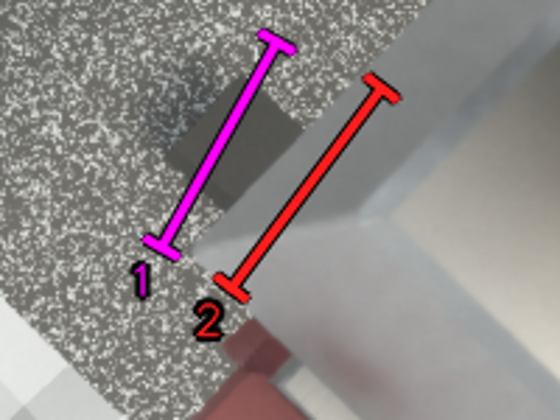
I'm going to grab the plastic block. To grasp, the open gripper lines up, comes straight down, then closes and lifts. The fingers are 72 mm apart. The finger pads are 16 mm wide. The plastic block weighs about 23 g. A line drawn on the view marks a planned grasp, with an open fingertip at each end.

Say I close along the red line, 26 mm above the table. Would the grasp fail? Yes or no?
Yes
